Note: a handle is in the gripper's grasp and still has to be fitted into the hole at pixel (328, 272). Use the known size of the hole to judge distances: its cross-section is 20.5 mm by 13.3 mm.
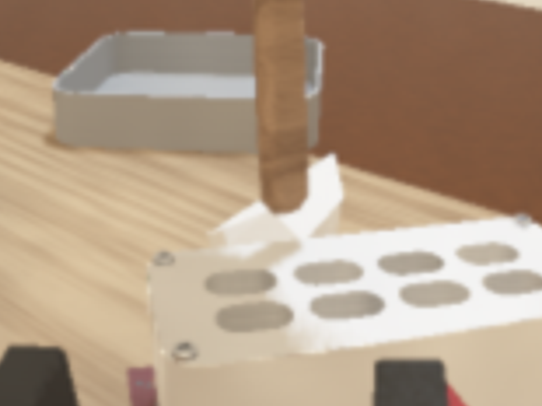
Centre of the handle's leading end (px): (286, 210)
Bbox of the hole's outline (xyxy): [292, 259, 364, 286]
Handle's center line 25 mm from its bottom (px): (282, 126)
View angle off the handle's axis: 71.2°
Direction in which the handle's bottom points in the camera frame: [0.01, 0.96, 0.30]
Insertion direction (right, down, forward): [-0.07, 0.91, 0.40]
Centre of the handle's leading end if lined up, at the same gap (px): (330, 238)
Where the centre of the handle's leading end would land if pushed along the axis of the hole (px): (285, 243)
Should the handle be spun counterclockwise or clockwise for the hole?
Clockwise
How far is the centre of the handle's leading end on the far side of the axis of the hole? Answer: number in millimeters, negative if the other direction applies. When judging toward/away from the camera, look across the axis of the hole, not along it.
16.7
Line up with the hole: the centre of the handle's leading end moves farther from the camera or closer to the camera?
Closer
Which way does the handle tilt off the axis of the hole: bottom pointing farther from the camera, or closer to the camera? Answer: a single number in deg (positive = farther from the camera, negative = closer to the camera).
-6.6
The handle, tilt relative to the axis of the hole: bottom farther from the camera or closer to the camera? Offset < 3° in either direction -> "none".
Closer
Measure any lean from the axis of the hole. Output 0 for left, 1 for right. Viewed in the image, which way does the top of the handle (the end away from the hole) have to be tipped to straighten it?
1
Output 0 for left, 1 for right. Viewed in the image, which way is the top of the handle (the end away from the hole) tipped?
0
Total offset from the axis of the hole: 20.9 mm
